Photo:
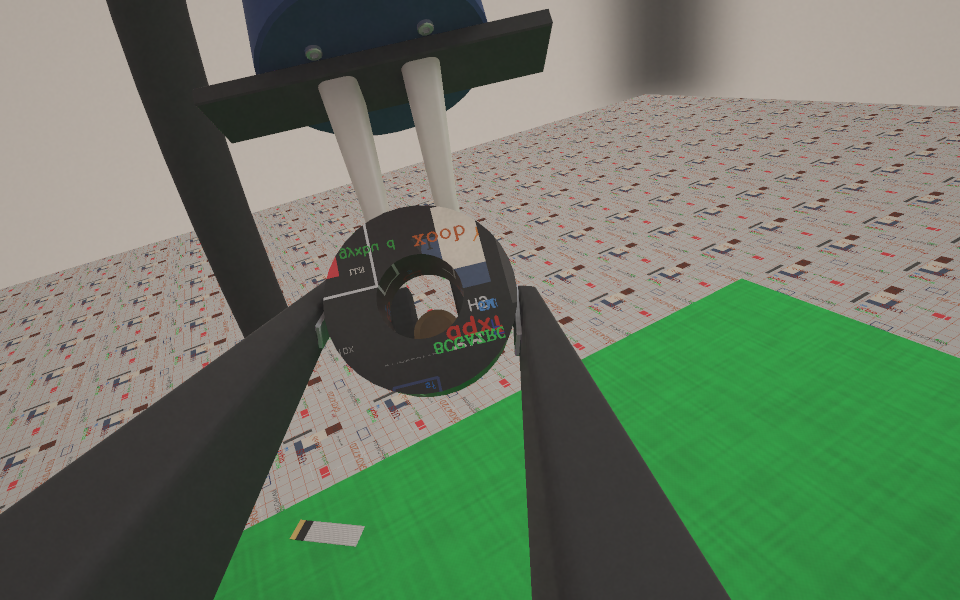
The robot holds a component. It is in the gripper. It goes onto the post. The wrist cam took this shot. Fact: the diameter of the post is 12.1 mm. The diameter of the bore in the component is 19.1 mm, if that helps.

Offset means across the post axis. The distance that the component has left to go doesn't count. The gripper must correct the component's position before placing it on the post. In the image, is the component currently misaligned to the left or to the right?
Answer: To the left
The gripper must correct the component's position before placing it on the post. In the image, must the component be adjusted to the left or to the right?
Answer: To the right
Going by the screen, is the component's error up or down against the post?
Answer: The error is up on the screen.
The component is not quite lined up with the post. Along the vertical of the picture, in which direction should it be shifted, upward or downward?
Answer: Downward
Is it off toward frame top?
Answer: Yes
